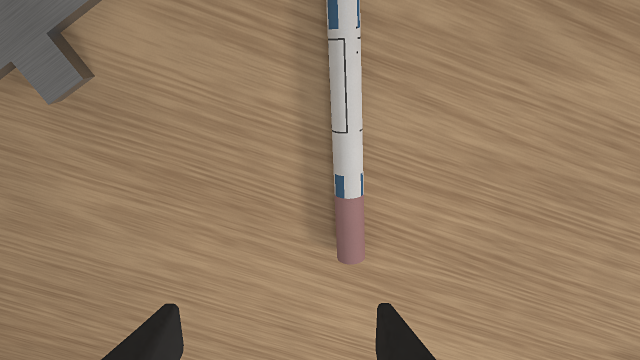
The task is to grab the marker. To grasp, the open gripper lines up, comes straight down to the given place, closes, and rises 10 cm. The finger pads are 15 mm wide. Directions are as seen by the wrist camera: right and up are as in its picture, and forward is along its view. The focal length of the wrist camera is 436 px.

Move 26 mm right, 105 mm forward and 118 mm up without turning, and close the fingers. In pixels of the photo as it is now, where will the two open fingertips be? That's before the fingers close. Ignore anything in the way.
(306, 4) and (402, 4)

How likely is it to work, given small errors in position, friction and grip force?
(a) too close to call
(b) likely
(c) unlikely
b
